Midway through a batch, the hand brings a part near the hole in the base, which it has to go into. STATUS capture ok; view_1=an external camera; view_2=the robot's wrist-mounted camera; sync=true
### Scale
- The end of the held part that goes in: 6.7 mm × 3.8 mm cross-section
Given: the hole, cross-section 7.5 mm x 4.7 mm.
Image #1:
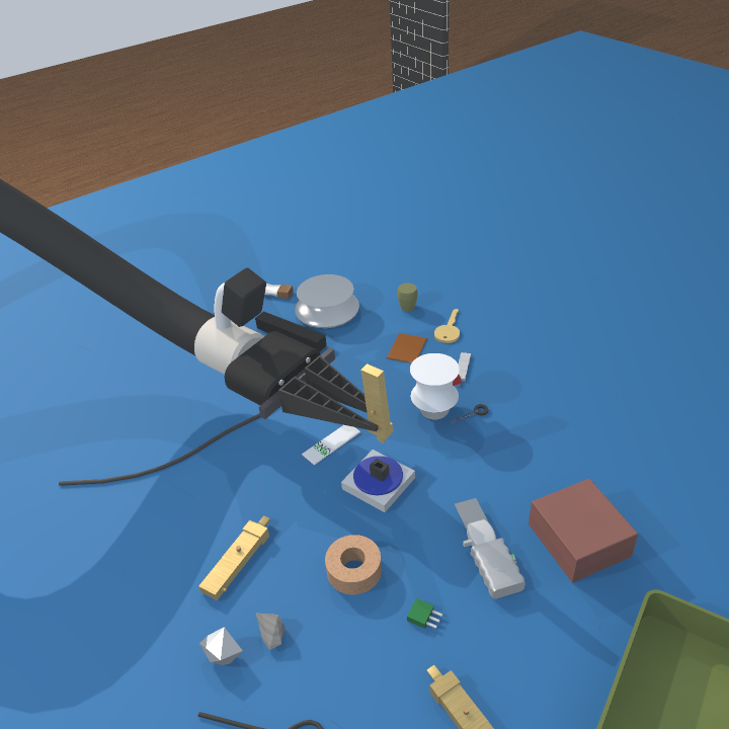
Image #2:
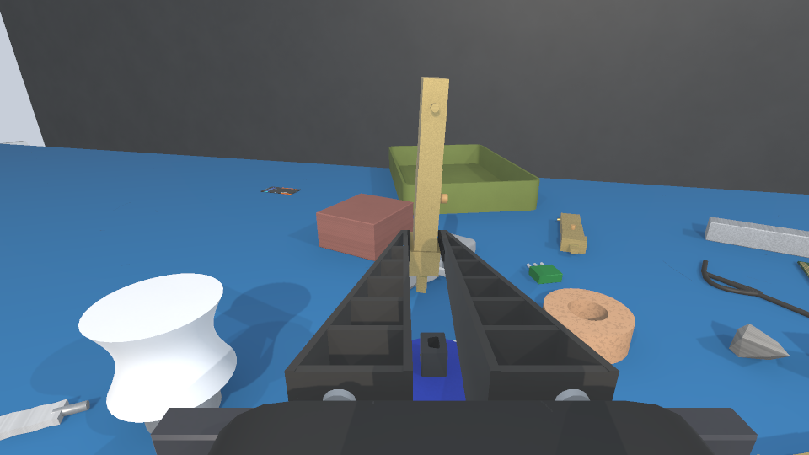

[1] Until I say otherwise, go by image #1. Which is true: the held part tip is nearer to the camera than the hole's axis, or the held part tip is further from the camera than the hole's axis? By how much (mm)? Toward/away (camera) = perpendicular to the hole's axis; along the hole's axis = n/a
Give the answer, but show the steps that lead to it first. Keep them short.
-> Image #1: lower end at [381, 440], hole at [379, 465]
Image #2: lower end at [421, 288], hole at [433, 342]
Let g be the gap along the axis, d the offset away from image #1's camera, and s the offset to the right in image #1
s ≈ 3.8 mm
In image #1 it looks 19.7 mm out along the axis: 0.67 g + 0.75 d = 19.7
In image #2 it looks 19.8 mm out along the axis: 0.79 g - 0.43 d + 0.44 s = 19.8
Solving: g = 25.1 mm, d = 3.9 mm
Answer: 3.9 mm further

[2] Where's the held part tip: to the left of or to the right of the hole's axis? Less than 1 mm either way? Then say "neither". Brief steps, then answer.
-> Lower end at [381, 440], hole at [379, 465]
Gap along the axis ≈ 25.2 mm
Pushed straight in, it lands at [383, 461]
Its miss has a component of 4.5 px to the right
Scale that way ≈ 1.2 px/mm
Offset = 4.5 / 1.2 = 3.8 mm
Answer: right

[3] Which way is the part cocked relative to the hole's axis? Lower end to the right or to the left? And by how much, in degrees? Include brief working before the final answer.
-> Lower end at [381, 440]
50 mm back along its center line: [375, 396]
If it were straight, that would be at [378, 395]
The difference has a component of 3.0 px to the left
At about 1.3 px/mm, that's 3.0 / 1.3 = 2.3 mm
Its tail end leans asin(2.3 / 50) = 3° that way, so its lower end points to the right
Answer: 3° right

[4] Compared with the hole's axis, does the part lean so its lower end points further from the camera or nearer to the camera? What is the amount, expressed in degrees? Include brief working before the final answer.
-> Lower end at [381, 440]
50 mm back along its center line: [375, 396]
If it were straight, that would be at [378, 395]
The difference has a component of 0.8 px nearer to the camera
At about 0.89 px/mm, that's 0.8 / 0.89 = 0.9 mm
Its tail end leans asin(0.9 / 50) = 1° that way, so its lower end points further from the camera
Answer: 1° further
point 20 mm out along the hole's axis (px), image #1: [377, 448]
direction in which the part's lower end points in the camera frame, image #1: [0.11, 0.75, 0.65]
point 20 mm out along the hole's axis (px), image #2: [434, 300]
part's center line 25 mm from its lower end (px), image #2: [424, 230]
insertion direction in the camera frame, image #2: [0.01, 0.93, 0.36]
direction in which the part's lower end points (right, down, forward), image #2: [-0.04, 0.92, 0.38]
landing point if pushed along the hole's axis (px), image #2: [420, 341]

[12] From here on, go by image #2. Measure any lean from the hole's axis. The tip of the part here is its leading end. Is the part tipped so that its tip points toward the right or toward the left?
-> Its tip points toward the left.

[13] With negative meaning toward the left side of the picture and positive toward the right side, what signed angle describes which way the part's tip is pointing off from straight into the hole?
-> -3°
